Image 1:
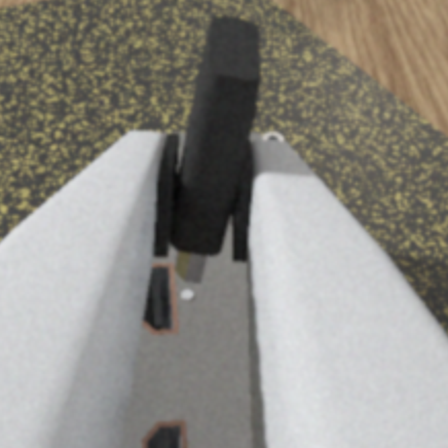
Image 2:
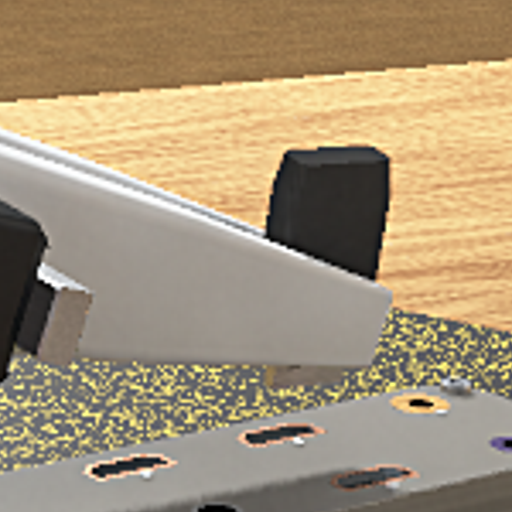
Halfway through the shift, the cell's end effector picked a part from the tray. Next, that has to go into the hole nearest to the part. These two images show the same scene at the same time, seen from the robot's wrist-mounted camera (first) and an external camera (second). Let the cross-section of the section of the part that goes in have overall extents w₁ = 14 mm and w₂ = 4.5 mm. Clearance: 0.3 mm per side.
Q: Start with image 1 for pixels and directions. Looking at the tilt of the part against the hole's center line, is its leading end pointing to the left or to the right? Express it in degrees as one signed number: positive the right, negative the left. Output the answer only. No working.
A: -7
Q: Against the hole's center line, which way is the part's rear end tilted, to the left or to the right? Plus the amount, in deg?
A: 7° right
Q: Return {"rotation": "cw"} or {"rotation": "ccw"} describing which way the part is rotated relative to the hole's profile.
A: {"rotation": "cw"}
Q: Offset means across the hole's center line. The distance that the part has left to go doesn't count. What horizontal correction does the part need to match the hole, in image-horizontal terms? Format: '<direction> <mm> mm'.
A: left 5 mm
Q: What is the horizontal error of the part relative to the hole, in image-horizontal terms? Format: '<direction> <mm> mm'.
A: right 5 mm
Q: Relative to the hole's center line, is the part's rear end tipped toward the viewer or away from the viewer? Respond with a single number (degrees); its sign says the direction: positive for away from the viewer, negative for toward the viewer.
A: 2
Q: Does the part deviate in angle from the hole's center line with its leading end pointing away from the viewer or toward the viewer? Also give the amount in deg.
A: 2° toward
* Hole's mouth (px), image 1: [157, 297]
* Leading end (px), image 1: [189, 253]
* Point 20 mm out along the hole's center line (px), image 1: [159, 213]
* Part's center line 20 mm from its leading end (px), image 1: [209, 160]
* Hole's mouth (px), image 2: [278, 434]
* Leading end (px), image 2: [299, 381]
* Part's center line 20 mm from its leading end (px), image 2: [317, 273]
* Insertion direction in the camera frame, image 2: [-0.06, 0.97, 0.25]
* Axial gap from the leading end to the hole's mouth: 11 mm
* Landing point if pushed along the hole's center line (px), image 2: [295, 443]
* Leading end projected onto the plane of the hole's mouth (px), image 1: [186, 298]
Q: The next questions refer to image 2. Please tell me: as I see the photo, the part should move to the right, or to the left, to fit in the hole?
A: To the left
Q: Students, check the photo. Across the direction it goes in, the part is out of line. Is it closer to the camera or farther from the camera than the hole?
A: Closer
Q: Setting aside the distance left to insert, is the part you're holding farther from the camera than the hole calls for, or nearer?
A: Nearer
